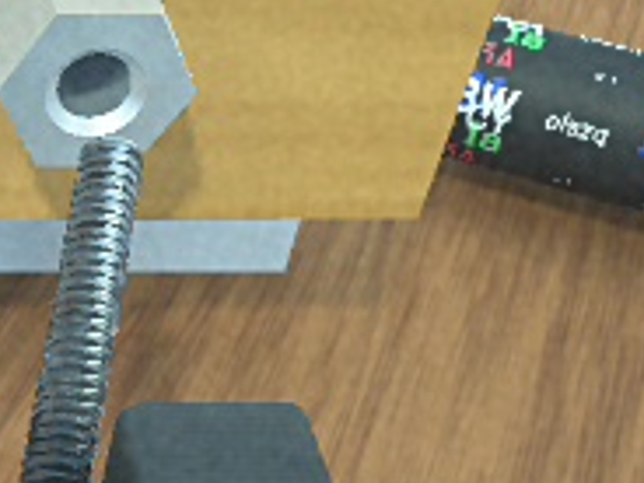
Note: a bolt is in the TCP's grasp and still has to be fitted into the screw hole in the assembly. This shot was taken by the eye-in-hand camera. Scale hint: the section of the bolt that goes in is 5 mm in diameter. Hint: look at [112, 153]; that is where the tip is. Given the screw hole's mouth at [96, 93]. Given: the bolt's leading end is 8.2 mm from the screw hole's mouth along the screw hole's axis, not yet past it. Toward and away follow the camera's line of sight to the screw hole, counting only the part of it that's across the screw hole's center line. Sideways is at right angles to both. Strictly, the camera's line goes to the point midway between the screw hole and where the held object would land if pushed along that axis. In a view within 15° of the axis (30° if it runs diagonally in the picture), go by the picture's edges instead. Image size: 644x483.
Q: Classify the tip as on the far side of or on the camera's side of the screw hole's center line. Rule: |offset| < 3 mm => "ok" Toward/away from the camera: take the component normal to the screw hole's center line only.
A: ok
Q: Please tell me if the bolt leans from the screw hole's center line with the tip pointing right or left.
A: right
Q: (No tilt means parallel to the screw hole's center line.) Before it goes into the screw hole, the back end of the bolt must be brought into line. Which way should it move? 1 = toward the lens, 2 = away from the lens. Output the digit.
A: 1
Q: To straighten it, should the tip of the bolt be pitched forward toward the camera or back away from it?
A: The tip should be pitched back away from the camera.
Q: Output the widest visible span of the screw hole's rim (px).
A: 78
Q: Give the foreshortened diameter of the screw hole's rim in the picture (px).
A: 63
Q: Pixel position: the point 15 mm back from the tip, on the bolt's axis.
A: [82, 322]
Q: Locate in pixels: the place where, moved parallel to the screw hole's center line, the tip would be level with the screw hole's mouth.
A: [96, 96]
